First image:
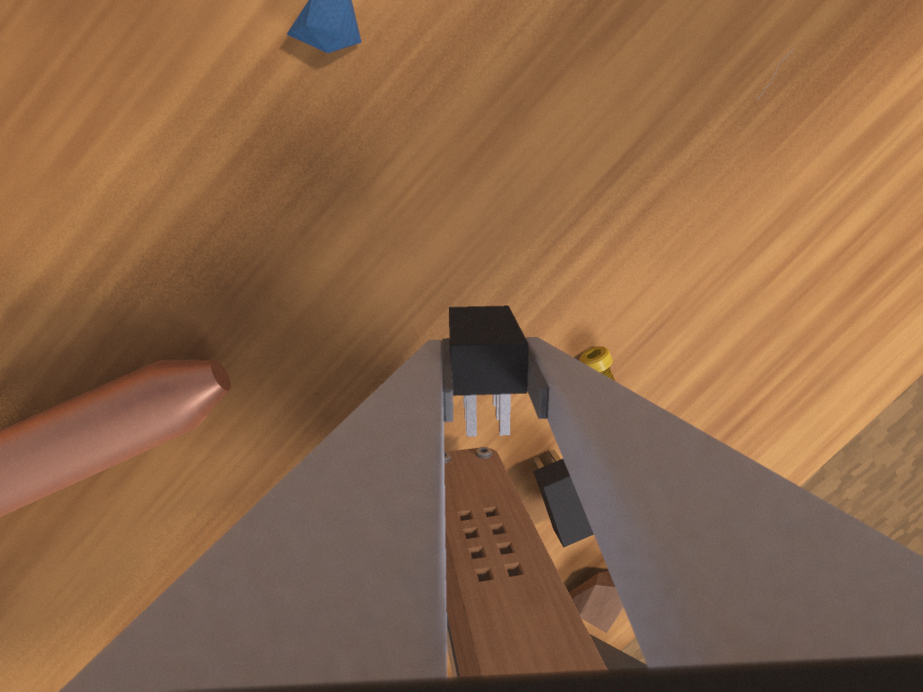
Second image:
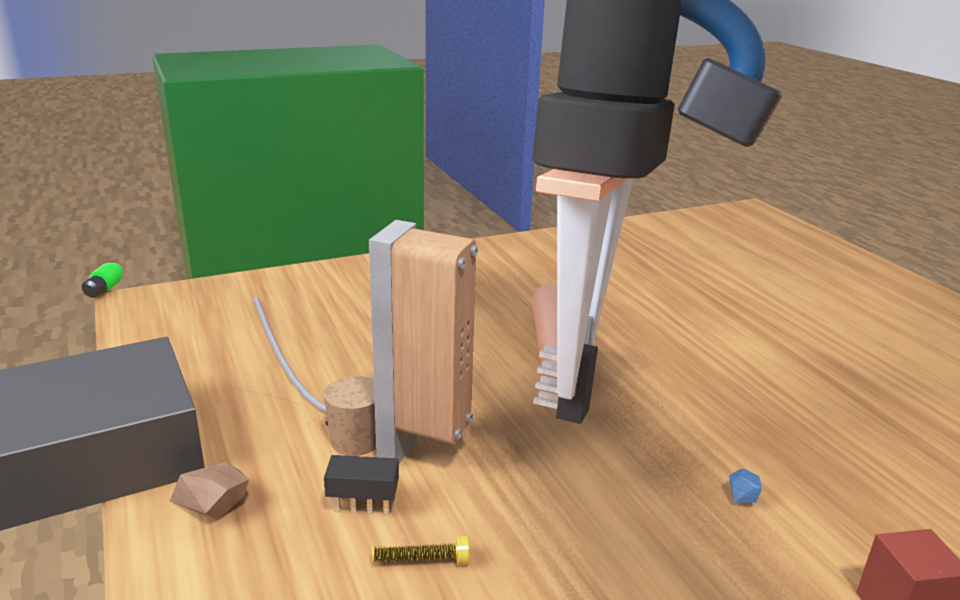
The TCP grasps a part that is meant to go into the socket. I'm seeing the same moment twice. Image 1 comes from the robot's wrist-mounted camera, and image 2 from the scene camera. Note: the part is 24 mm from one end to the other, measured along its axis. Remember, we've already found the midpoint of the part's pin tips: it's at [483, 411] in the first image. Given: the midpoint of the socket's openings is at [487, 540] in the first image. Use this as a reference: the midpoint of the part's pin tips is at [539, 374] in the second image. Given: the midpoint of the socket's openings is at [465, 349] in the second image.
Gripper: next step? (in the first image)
Twist the part 9° counterclockwise, as seen from its back end. Shift the part 1.2 mm right and 4.5 mm towards the camera. Then guide it straight in.

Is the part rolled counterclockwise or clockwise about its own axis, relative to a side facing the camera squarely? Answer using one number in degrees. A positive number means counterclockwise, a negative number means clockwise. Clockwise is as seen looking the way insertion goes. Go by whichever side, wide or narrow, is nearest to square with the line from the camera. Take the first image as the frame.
+5
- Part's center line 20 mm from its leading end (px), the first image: [483, 339]
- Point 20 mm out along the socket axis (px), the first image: [488, 479]
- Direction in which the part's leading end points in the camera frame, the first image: [0.01, 0.95, 0.33]
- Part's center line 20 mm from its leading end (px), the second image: [580, 383]
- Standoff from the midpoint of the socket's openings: 38.0 mm
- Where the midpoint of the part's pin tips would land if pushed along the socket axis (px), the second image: [465, 357]
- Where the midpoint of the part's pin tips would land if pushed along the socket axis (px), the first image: [483, 529]

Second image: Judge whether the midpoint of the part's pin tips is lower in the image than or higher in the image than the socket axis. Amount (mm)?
Lower, 3.9 mm

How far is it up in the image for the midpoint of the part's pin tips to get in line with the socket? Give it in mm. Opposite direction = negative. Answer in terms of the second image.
+3.9
